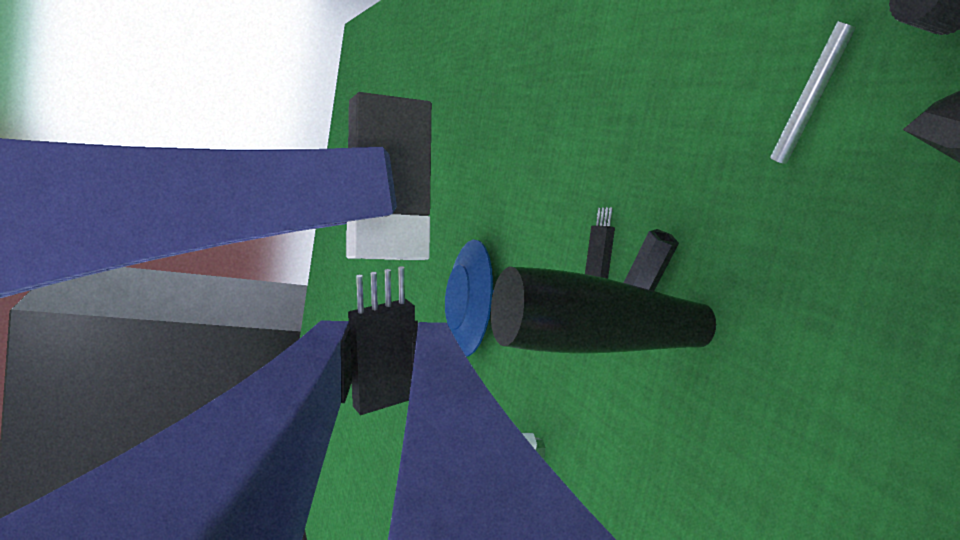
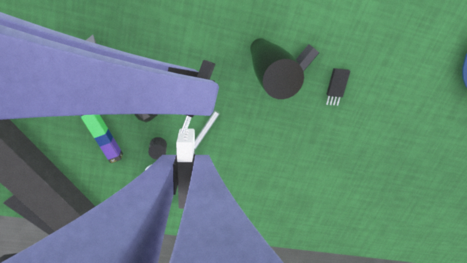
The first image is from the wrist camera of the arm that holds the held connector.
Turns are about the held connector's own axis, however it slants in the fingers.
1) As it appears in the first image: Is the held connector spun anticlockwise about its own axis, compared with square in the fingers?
yes
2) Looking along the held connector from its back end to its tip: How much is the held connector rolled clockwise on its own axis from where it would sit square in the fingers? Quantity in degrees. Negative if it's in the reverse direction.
30
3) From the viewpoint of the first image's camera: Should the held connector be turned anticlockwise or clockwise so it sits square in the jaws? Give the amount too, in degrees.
30° clockwise
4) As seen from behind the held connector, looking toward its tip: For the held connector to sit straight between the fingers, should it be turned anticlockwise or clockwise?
anticlockwise
